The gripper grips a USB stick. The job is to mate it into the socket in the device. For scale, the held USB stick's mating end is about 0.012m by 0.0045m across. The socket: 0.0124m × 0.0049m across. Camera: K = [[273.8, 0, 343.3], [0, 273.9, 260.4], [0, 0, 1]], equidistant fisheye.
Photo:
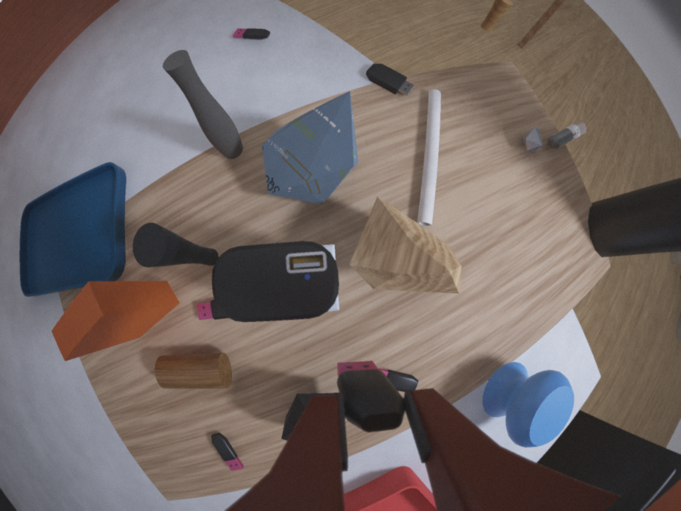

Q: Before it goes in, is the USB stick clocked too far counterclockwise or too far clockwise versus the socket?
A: clockwise
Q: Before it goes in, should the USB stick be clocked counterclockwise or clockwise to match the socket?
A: counterclockwise
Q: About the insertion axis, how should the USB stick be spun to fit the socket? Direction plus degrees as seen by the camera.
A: CCW 4°
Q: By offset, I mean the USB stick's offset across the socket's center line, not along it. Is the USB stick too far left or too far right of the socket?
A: right
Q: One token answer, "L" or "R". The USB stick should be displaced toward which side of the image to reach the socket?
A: L
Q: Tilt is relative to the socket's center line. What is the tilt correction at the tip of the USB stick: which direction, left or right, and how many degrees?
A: Right, 2°
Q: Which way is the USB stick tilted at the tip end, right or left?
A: Left
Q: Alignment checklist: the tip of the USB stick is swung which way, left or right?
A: left
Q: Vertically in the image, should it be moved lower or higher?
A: Higher
